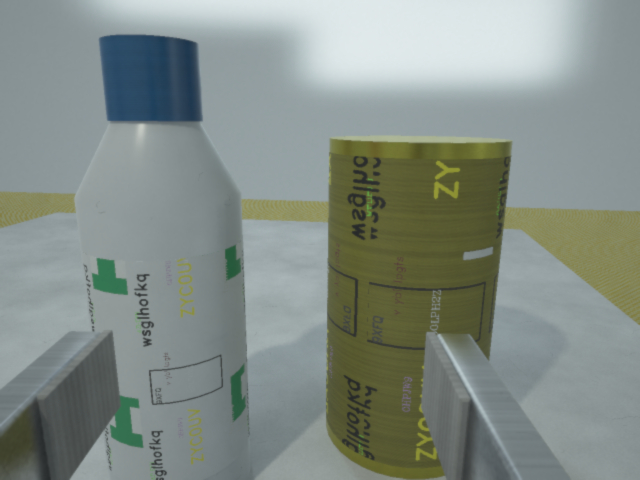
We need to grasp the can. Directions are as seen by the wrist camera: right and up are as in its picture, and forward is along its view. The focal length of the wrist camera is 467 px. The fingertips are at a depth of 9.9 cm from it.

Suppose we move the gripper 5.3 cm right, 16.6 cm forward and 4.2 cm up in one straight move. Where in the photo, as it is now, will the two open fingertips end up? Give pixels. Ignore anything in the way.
[337, 213] and [451, 214]

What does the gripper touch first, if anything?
The bottle

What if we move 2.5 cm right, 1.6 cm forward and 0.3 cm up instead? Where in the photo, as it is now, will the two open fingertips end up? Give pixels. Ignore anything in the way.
[247, 338] and [510, 340]

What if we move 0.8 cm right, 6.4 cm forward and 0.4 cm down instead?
[218, 330] and [404, 331]

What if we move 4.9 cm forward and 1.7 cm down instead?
[184, 378] and [389, 379]

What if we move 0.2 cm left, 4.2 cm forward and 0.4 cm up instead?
[170, 317] and [385, 319]

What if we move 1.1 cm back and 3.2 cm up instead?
[93, 215] and [435, 218]

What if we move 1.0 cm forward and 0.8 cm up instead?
[136, 320] and [413, 322]

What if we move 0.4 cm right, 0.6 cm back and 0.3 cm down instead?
[123, 392] and [448, 394]

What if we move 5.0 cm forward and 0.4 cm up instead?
[185, 314] and [388, 315]
